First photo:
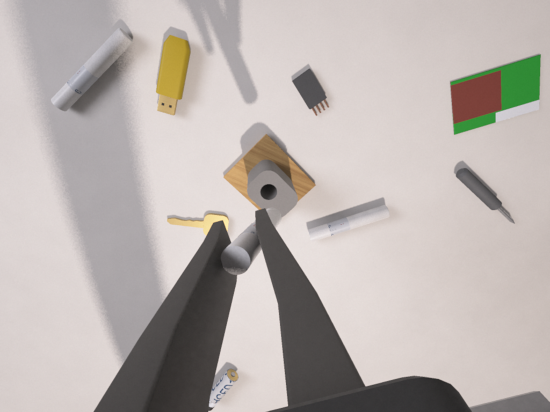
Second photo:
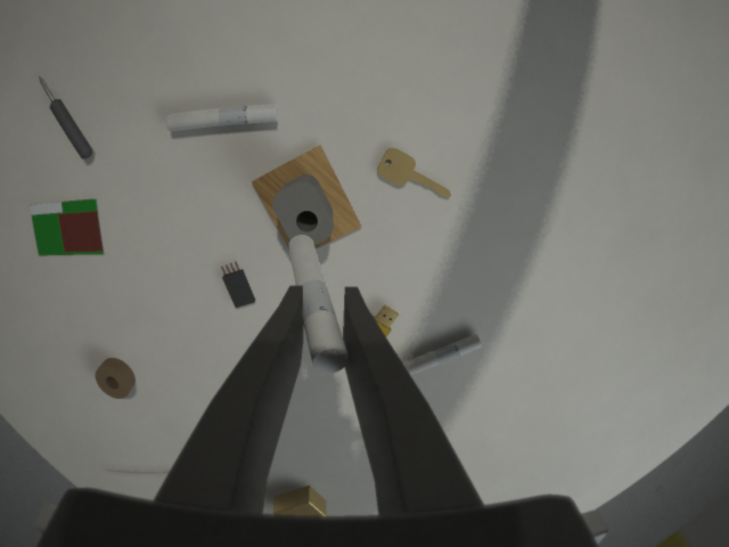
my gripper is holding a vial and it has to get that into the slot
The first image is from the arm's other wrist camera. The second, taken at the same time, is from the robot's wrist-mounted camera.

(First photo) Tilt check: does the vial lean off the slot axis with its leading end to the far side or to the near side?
Far side

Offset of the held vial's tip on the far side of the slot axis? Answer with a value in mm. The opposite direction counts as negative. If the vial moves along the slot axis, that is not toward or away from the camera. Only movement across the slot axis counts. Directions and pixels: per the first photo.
0.1

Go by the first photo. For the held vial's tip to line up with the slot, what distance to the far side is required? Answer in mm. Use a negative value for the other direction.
-0.1
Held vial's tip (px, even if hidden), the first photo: (272, 216)
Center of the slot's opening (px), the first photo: (268, 192)
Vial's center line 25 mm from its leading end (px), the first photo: (262, 228)
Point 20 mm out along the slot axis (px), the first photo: (270, 202)
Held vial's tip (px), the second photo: (300, 244)
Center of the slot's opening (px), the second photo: (306, 221)
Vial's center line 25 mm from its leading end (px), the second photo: (308, 277)
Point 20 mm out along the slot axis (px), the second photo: (304, 230)
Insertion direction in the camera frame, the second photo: [-0.07, -0.36, 0.93]
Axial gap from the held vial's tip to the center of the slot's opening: 44.1 mm
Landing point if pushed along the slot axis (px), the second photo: (306, 221)
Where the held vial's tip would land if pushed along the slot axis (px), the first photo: (268, 192)

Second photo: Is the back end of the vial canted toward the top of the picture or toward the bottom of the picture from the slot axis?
Down

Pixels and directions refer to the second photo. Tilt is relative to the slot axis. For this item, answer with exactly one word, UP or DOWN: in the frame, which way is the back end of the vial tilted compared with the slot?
DOWN
